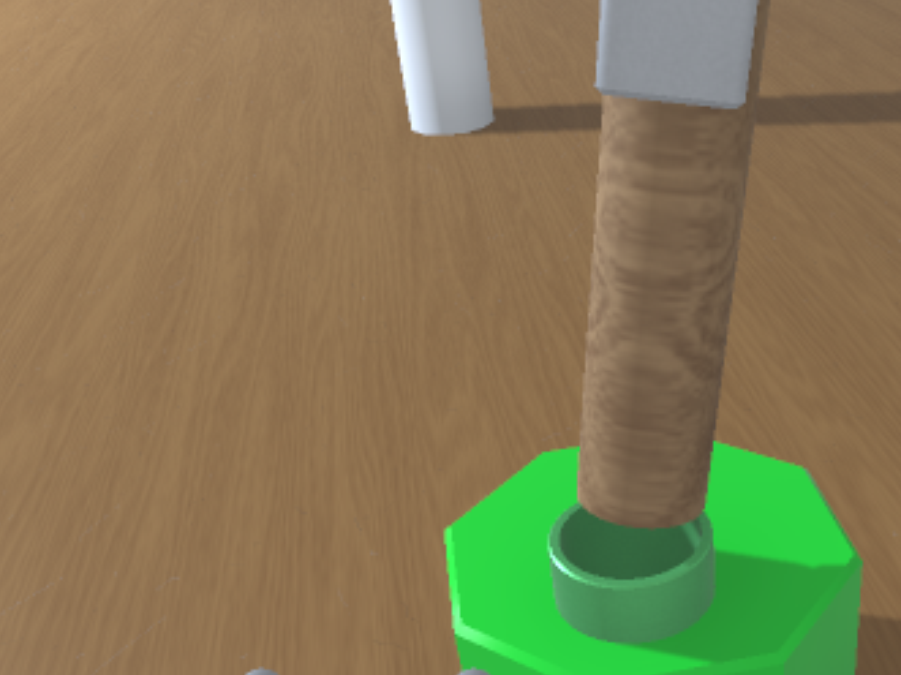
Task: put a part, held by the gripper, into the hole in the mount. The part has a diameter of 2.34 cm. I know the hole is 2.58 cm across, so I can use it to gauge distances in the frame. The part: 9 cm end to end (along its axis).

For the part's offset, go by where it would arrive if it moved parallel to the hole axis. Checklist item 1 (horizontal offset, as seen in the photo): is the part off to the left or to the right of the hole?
Right
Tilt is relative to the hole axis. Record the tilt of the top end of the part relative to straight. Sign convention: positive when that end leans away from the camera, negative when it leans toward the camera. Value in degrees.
6.8°
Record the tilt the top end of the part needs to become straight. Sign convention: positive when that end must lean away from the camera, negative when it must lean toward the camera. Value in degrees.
-6.8°
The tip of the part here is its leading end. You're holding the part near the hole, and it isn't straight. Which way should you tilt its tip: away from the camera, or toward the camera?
away
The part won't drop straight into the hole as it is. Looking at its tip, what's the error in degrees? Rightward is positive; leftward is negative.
-8.6°
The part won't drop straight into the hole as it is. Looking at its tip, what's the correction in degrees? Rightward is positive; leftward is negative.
+8.6°
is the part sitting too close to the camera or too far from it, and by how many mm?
too far from the camera, 4 mm
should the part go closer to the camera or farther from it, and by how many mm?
closer to the camera, 4 mm
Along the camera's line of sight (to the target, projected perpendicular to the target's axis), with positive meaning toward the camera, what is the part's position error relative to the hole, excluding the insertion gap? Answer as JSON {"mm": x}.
{"mm": -4}
